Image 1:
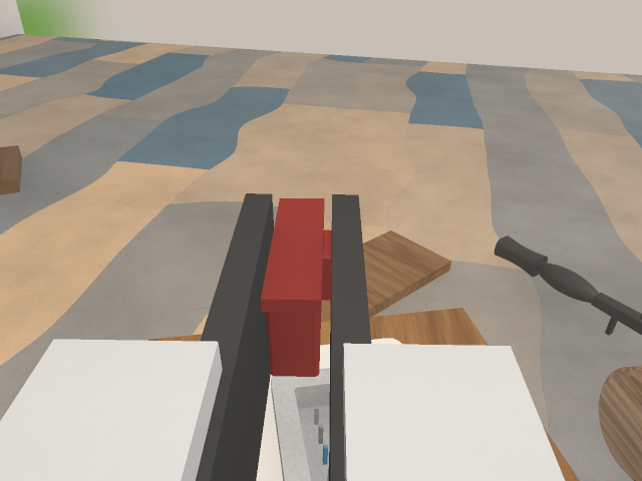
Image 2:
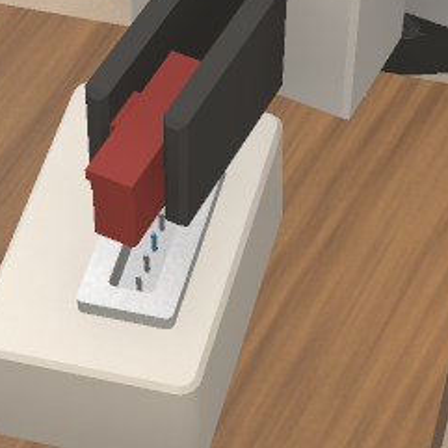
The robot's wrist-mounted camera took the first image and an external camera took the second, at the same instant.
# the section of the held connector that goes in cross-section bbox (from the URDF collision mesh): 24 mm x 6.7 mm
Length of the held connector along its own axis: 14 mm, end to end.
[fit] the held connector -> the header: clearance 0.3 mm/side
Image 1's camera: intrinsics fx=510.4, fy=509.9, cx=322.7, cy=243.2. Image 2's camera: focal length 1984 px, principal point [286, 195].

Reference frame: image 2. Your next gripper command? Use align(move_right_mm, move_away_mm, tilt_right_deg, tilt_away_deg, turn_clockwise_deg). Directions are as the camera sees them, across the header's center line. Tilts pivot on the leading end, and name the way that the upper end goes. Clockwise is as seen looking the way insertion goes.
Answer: align(-0.7, 8.1, -2, -1, -12)
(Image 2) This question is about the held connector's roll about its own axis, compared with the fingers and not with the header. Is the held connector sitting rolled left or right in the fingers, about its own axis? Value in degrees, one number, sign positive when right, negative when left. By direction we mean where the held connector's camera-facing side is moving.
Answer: 0
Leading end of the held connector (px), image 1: [299, 318]
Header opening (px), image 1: [325, 440]
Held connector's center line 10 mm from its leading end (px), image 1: [298, 266]
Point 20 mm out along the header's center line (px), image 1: [330, 349]
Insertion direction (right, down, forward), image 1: [-0.03, 0.86, 0.51]
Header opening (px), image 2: [153, 227]
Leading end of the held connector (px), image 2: [153, 184]
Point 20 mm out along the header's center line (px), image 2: [145, 143]
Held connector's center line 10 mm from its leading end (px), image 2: [152, 138]
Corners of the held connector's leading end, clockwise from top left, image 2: [171, 122], [211, 137], [135, 250], [93, 233]
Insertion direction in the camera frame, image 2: [0.00, 0.63, 0.78]
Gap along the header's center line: 20.2 mm
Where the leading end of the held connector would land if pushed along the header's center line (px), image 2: [160, 268]
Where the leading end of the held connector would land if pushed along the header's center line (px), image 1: [299, 408]
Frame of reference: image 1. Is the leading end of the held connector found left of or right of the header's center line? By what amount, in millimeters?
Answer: 4.7 mm left
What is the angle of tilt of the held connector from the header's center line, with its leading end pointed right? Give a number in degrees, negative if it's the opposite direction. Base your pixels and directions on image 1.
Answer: +1
